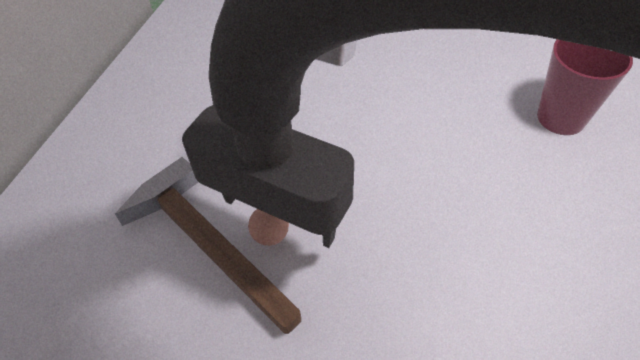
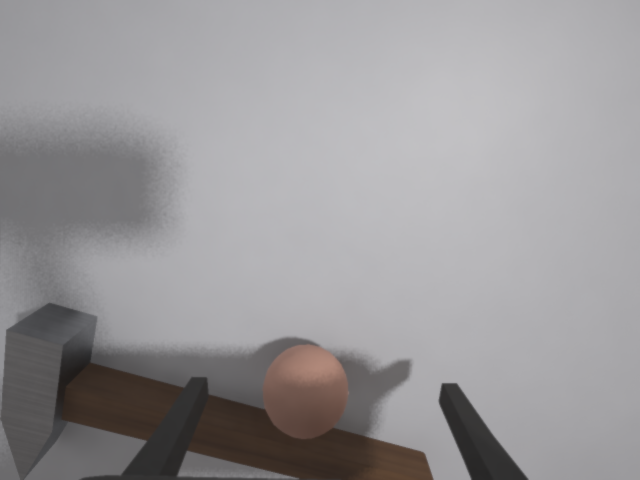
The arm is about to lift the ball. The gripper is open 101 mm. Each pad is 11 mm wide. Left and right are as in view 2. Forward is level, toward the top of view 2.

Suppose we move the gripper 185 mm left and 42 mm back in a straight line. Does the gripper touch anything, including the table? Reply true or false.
true
